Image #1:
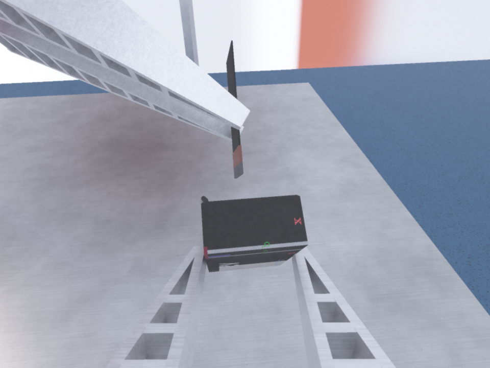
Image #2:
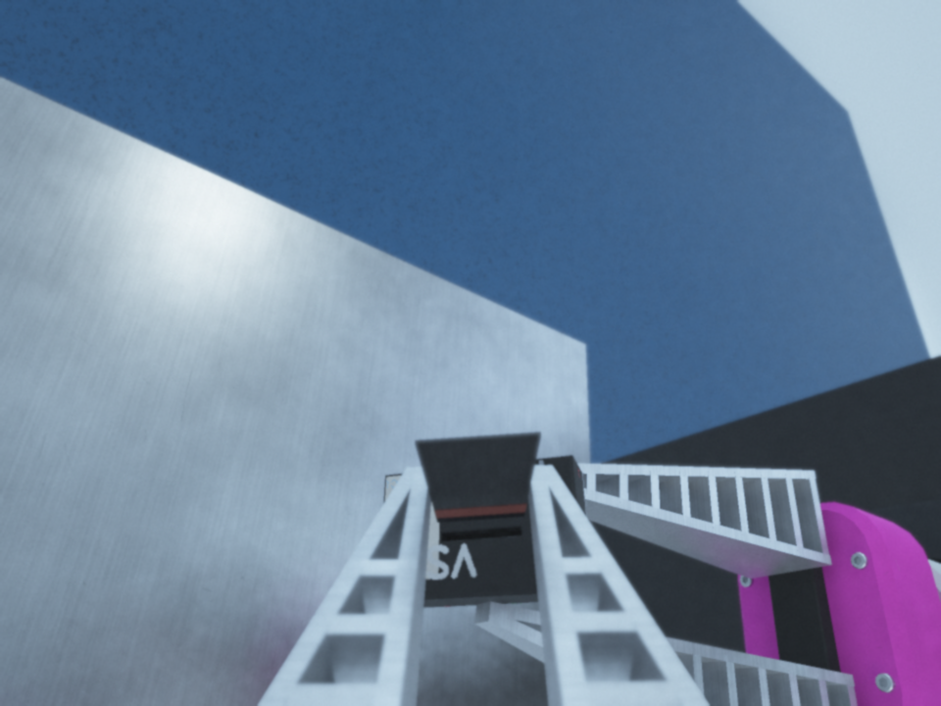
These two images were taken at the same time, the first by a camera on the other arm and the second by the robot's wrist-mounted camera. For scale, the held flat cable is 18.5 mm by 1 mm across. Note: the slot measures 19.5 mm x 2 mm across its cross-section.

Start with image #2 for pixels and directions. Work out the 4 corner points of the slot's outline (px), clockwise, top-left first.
[441, 532], [520, 526], [521, 535], [440, 541]
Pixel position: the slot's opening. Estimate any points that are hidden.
[480, 534]
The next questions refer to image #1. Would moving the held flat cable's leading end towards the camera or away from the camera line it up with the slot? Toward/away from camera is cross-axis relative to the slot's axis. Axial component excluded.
away
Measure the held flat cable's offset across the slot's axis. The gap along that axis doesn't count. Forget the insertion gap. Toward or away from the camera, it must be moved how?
Away from the camera
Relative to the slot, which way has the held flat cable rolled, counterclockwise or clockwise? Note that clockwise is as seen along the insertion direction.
counterclockwise
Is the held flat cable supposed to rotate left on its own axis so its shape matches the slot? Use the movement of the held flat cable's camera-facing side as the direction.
yes
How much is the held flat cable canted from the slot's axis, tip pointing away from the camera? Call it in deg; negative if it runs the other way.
+16.6
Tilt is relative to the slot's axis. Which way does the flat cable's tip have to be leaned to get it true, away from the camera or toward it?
Toward
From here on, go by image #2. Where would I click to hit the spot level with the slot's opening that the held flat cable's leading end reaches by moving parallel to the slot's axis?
[499, 531]
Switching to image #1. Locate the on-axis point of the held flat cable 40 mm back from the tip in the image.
[230, 72]
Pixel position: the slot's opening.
[241, 217]
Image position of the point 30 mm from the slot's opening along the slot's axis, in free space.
[233, 145]
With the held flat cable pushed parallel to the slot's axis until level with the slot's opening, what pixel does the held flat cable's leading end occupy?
[242, 213]
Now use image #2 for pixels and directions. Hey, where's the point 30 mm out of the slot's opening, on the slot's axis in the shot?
[434, 501]
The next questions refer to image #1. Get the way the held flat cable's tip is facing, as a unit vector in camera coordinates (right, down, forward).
[0.08, 0.99, -0.06]
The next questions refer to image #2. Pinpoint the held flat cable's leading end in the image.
[480, 517]
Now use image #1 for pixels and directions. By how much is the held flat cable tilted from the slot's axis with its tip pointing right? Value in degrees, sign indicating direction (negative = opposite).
-1.5
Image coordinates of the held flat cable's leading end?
[238, 176]
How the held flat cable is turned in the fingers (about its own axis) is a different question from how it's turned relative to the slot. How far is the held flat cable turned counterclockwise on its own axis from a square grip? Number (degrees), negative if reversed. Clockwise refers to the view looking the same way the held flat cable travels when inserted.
+3.2
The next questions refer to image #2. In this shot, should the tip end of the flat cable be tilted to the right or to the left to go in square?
It should be tilted to the right.
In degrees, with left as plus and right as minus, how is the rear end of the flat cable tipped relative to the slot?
-16.7°
